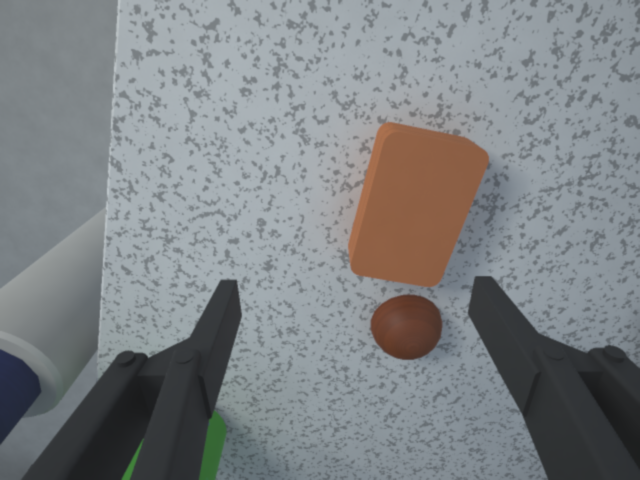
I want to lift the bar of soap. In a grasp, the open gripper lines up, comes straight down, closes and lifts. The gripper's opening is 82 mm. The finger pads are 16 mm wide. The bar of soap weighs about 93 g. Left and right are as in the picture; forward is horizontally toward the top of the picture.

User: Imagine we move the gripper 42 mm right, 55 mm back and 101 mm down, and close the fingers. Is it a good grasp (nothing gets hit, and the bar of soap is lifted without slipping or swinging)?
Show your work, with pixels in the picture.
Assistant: Open fingertips: [342, 274] and [468, 272]
Their height above the table: 4 mm
Way in: clear.
The fingers overlap it by 21 mm from their tips.
They only catch its edge, so the first finger pushes it aside.
Answer: No

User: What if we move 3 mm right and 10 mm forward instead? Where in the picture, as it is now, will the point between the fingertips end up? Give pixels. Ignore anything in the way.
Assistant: [363, 273]

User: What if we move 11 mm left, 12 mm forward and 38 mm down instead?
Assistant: [323, 220]

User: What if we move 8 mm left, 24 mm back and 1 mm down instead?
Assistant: [331, 345]

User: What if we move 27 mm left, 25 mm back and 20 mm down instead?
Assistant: [287, 316]

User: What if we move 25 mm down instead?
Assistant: [350, 260]

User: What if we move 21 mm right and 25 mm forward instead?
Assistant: [421, 235]

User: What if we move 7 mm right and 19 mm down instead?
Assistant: [370, 269]

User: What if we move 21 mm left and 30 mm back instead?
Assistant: [297, 359]
